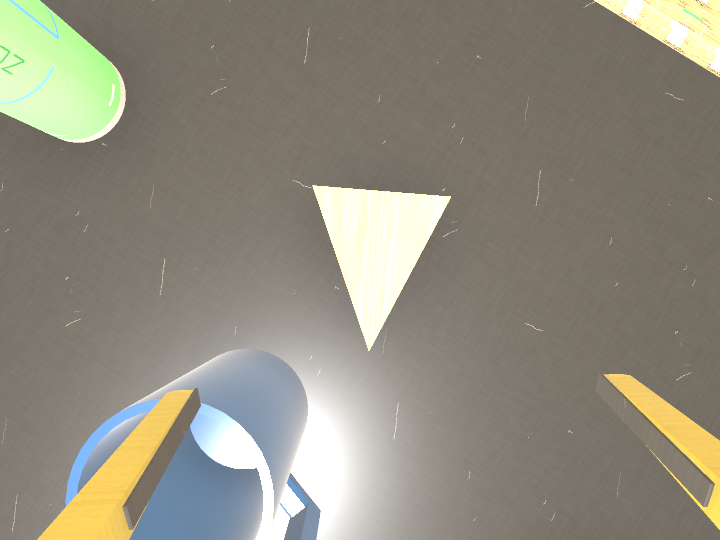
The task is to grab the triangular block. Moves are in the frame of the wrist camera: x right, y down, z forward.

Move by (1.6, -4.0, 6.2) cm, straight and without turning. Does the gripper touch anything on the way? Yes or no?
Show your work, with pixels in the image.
Path of the gripper's tip: (398, 389) to (421, 251)
Height above the table: 12.0 cm to 5.9 cm
Nothing is in the way.
Answer: No

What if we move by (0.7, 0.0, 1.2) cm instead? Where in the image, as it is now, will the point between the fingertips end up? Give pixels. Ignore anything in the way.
(417, 377)

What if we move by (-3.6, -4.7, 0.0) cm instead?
(264, 214)

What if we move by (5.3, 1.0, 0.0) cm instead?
(595, 424)

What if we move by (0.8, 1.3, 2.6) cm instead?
(414, 405)
